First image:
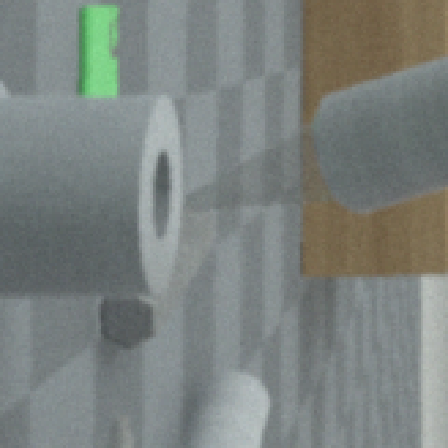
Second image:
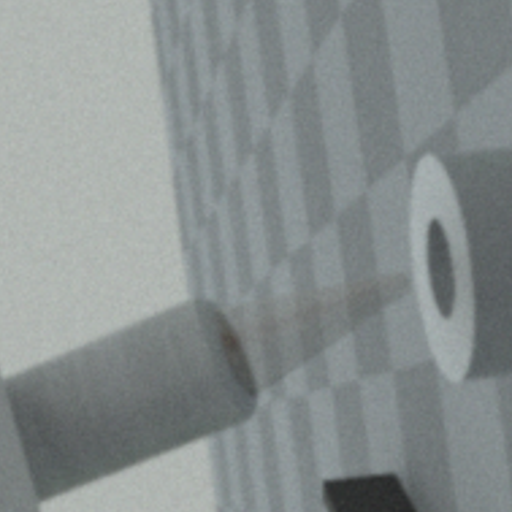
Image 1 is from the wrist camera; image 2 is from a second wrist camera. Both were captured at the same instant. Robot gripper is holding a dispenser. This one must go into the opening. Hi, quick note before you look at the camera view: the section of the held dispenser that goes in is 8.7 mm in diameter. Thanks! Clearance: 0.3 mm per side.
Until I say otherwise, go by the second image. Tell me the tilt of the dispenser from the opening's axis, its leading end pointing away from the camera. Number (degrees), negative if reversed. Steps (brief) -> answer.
If it were straight, the dispenser would be seen about 77° from end-on
It's seen about 94° from end-on
Its rear end leans 94 - 77 = 17° further from the camera, so its leading end points nearer to the camera
So: -17
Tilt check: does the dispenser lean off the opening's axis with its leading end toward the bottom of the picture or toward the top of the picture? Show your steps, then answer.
Leading end at [409, 280]
30 mm back along its center line: [107, 405]
If it were straight, that would be at [73, 320]
The difference has a component of 91.1 px toward the bottom of the picture
At about 10.84 px/mm, that's 91.1 / 10.84 = 8.4 mm
Its rear end leans asin(8.4 / 30) = 16° that way, so its leading end points toward the top of the picture
So: Up
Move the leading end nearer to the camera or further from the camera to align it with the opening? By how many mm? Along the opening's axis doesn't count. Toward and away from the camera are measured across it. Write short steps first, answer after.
The second image: leading end at [409, 280], opening at [440, 268]
The first image: leading end at [189, 202], opening at [162, 194]
Let g be the gap along the axis, d the offset away from the second image's camera, and s the offset downward in the second image
s ≈ 0.7 mm
In the second image it looks 2.7 mm out along the axis: 0.97 g + 0.24 d = 2.7
In the first image it looks 0.8 mm across the axis (down is positive): -1.0 d + 0.02 s = 0.8
Solving: g = 3.0 mm, d = -0.8 mm
So: Further, 0.8 mm
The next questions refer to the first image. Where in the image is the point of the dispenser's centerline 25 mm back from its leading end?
[410, 133]
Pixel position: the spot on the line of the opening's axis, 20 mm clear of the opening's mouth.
[357, 192]
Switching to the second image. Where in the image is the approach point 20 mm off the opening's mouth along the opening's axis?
[216, 295]
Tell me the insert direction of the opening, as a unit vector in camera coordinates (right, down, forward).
[0.99, -0.12, -0.06]
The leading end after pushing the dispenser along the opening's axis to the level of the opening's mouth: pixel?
[443, 276]
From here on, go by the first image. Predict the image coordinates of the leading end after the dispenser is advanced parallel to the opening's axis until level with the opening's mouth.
[160, 203]
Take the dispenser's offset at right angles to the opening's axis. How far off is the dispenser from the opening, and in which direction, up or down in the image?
0.8 mm down
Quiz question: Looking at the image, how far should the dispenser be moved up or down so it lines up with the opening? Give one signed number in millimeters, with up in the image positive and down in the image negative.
+0.8 mm
